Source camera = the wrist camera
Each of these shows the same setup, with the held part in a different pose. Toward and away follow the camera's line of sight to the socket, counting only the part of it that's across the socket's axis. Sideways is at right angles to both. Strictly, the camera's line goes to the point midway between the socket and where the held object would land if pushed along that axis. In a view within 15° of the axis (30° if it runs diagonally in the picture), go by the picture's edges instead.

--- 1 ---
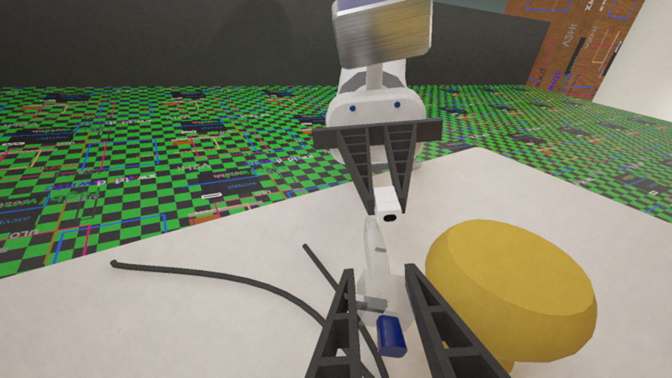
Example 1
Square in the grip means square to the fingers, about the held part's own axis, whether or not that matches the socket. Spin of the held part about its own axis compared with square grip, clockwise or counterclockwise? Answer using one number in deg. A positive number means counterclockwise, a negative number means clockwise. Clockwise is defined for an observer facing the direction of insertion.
-22
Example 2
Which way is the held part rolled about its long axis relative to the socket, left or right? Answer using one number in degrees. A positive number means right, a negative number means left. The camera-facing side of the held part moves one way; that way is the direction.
22
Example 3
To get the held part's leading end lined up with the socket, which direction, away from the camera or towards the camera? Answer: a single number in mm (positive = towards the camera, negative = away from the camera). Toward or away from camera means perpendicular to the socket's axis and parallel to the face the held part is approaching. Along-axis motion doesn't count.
-7
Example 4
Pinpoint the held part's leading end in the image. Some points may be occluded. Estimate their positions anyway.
(370, 218)
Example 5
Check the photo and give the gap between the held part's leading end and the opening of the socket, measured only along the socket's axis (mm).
6 mm

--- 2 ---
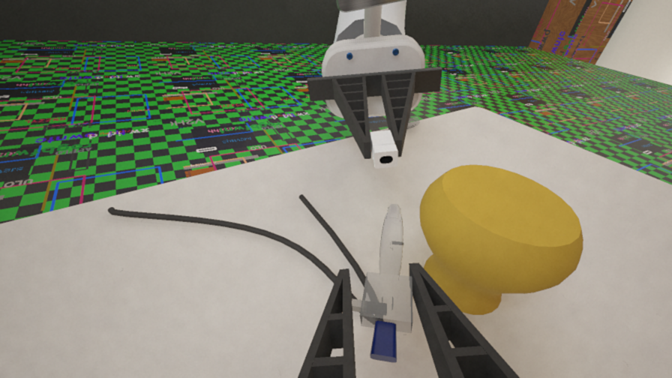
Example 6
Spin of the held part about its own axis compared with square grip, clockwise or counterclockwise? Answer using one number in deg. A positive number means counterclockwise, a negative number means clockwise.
1
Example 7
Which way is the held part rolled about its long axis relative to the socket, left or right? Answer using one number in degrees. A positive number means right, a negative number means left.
0
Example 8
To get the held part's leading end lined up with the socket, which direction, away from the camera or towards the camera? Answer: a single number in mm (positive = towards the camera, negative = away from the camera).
9
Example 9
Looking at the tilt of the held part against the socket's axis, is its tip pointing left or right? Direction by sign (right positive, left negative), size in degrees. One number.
14
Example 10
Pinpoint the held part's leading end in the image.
(394, 205)
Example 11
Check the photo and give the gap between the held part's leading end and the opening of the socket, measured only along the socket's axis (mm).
24 mm

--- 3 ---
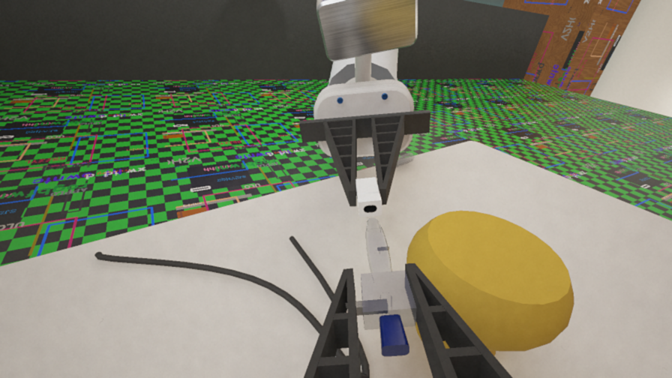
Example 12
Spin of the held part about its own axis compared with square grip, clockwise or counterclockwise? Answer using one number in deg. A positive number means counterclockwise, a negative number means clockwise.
0
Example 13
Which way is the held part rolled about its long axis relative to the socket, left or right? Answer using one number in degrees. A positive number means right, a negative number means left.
0
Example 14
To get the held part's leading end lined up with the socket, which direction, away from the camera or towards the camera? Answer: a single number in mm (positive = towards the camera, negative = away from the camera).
0
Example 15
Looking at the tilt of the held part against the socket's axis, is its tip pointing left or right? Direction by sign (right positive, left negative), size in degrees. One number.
0
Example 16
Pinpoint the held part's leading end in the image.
(372, 219)
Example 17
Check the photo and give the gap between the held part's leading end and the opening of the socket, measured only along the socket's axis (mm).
9 mm

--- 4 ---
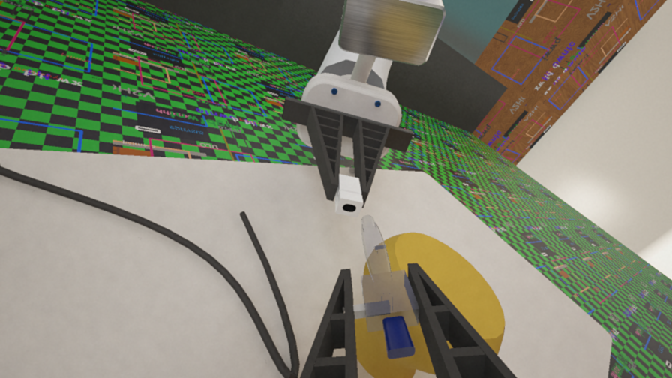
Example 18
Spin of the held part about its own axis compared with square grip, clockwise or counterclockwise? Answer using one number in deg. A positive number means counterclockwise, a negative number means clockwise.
0
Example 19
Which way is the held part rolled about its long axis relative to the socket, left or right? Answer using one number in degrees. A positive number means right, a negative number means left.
-21
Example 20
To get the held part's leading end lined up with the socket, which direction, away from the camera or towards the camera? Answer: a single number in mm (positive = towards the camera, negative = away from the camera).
2
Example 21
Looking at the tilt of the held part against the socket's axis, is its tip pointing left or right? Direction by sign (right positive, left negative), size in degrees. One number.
-3
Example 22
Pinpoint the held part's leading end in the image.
(366, 217)
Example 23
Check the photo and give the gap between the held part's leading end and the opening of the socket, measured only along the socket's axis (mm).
6 mm

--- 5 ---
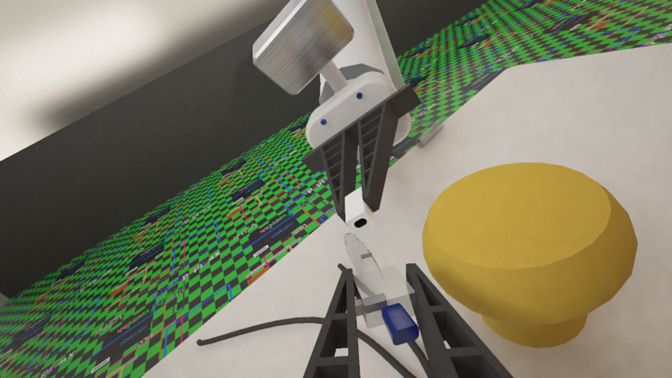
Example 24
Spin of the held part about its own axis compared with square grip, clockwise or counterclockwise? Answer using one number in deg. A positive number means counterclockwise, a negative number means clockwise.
1
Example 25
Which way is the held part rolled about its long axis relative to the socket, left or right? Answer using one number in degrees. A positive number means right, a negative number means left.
31
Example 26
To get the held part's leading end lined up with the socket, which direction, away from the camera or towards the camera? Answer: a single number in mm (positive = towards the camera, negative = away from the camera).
4
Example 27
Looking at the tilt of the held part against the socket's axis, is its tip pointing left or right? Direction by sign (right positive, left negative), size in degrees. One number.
-14
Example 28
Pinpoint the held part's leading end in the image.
(348, 235)
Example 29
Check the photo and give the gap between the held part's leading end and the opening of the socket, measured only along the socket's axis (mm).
3 mm

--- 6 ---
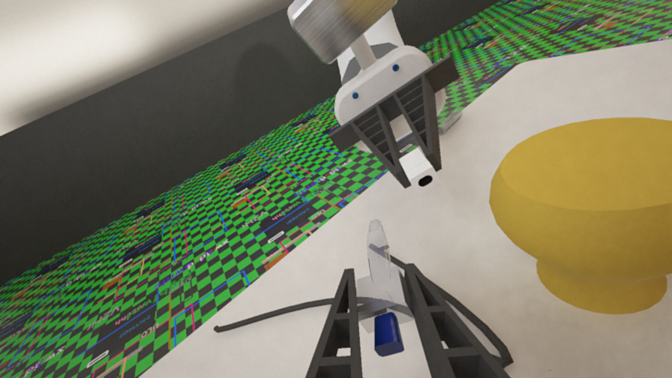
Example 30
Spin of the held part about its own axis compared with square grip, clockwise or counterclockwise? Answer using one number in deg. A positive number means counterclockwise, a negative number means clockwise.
22
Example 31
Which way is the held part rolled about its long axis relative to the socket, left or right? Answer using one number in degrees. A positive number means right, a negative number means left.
7
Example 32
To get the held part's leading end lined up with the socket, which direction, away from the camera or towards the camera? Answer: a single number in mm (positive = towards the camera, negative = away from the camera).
10
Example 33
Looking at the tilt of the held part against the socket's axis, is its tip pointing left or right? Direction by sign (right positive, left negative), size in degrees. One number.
4
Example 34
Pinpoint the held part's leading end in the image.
(374, 221)
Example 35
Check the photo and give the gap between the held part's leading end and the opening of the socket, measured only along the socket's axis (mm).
1 mm
